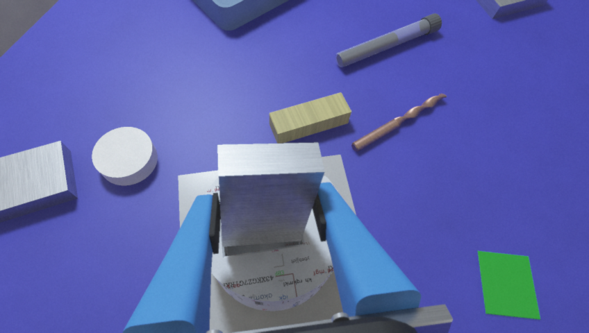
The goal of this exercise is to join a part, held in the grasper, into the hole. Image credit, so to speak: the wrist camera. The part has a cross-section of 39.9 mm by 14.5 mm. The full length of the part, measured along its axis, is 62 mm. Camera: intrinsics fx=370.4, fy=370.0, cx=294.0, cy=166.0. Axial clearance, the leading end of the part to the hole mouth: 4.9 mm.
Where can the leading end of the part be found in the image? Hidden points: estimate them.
(261, 230)
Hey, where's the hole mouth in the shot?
(262, 235)
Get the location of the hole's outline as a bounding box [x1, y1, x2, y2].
[222, 216, 302, 256]
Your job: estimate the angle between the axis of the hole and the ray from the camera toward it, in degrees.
16°
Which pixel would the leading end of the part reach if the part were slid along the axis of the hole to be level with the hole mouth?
(261, 233)
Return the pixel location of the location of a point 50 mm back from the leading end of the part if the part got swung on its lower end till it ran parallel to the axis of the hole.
(257, 193)
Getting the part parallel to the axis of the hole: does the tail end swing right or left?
Left
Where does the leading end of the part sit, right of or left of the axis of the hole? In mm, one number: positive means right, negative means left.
-0.3
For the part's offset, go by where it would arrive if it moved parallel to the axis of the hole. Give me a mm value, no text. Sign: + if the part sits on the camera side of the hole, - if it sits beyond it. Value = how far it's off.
-1.1
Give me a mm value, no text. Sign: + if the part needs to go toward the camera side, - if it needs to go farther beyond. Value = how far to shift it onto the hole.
1.1
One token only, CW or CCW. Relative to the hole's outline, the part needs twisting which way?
CCW
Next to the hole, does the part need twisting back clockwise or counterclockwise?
counterclockwise
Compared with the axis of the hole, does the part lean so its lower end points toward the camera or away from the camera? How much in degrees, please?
Toward, 9°
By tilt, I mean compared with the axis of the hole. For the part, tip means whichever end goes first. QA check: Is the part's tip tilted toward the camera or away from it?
The tip is tilted 9° toward the camera.
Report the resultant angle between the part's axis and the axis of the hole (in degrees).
11°
